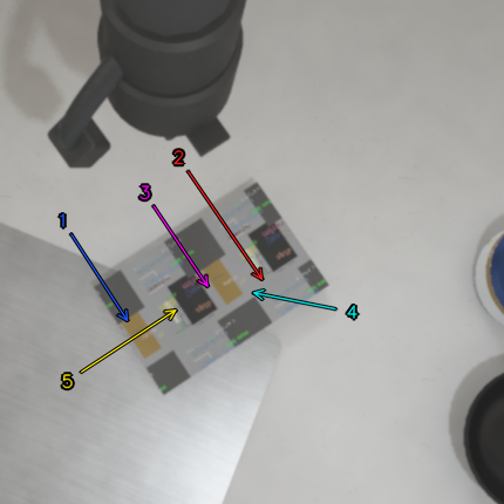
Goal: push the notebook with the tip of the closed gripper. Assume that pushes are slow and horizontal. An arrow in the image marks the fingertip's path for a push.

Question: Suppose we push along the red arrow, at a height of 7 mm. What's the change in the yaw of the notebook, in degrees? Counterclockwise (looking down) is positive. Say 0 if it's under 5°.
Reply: -36
